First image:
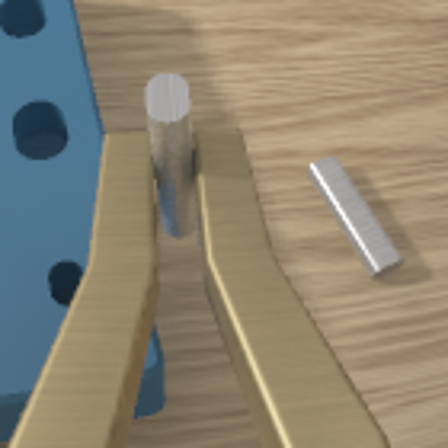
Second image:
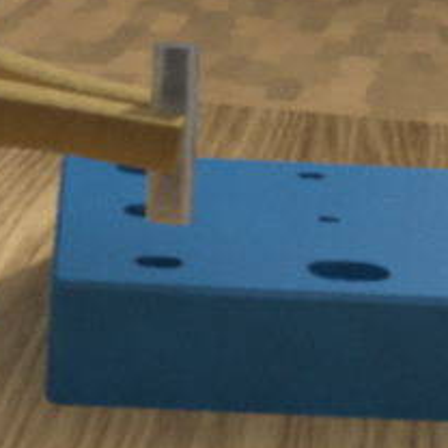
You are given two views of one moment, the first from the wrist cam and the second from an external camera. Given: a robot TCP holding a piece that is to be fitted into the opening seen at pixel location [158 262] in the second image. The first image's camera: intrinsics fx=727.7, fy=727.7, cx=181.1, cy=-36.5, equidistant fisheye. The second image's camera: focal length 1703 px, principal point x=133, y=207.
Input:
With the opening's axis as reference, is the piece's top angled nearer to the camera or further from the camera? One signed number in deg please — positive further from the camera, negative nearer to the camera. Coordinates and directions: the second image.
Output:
3.4

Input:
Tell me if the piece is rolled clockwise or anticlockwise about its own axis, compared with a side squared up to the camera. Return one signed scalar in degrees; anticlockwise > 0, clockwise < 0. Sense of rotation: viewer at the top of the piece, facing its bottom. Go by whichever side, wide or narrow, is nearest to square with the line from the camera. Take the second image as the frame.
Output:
-8.9

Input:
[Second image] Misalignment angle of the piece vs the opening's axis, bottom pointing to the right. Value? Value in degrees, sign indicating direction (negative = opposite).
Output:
1.0

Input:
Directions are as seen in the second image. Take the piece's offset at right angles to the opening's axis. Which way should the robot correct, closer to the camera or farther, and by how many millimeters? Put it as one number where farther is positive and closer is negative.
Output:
+23.6 mm

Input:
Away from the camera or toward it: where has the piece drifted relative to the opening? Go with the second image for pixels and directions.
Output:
Toward it
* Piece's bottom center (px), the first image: x=179, y=215
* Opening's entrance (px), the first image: x=67, y=283
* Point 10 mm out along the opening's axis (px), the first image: x=61, y=260
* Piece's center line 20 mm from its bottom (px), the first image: x=173, y=156
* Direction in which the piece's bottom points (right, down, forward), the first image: [0.05, 0.76, 0.64]
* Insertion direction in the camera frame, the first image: [-0.01, 0.78, 0.62]
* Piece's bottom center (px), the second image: x=169, y=220
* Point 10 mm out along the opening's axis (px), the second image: x=161, y=219
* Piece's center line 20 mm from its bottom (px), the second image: x=174, y=124
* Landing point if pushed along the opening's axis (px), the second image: x=164, y=300
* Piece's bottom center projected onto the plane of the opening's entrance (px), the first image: x=178, y=258

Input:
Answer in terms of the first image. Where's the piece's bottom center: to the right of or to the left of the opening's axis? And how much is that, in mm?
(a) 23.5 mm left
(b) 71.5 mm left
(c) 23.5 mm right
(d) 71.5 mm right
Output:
c

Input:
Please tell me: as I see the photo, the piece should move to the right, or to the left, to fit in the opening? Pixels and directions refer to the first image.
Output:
To the left
